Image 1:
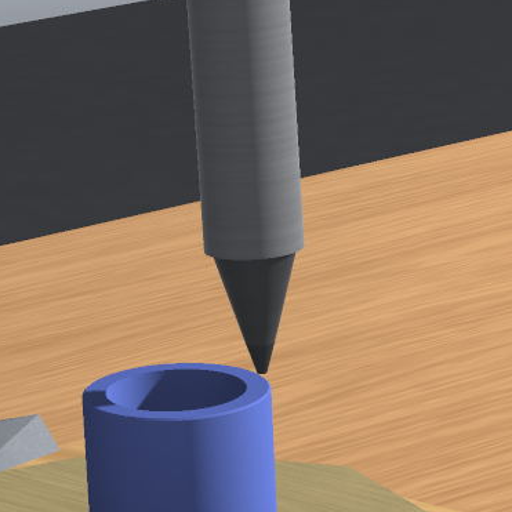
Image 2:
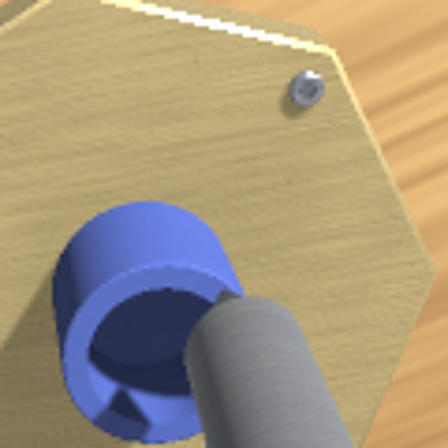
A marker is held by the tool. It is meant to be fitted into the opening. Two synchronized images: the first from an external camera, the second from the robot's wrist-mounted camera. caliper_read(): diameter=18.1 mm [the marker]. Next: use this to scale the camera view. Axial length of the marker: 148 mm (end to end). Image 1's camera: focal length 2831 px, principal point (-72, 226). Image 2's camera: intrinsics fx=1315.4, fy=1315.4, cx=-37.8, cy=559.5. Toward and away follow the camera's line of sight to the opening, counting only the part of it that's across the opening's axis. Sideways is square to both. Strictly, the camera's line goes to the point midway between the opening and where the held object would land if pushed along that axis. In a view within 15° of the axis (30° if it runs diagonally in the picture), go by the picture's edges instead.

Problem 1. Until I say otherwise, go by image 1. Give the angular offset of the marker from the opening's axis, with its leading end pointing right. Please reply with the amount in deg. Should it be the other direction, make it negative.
+1

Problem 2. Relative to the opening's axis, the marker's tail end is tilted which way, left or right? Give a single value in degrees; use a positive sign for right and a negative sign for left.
-1
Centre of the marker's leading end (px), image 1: (262, 372)
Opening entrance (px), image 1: (176, 389)
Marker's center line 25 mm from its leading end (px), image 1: (253, 239)
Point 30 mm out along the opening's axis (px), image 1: (167, 231)
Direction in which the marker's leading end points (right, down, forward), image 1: [0.09, 0.98, 0.20]
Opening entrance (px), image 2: (160, 358)
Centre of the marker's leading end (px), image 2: (224, 294)
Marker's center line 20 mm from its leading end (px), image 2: (241, 343)
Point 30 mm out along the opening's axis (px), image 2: (185, 440)
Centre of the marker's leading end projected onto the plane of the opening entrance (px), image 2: (222, 288)
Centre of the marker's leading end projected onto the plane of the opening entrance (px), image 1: (262, 385)

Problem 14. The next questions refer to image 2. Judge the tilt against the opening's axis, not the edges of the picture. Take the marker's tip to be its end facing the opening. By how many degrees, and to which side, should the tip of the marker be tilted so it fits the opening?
2° to the left

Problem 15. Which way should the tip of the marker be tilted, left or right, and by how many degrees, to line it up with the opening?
Left, 2 degrees

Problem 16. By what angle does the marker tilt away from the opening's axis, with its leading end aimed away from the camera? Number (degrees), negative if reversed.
+1
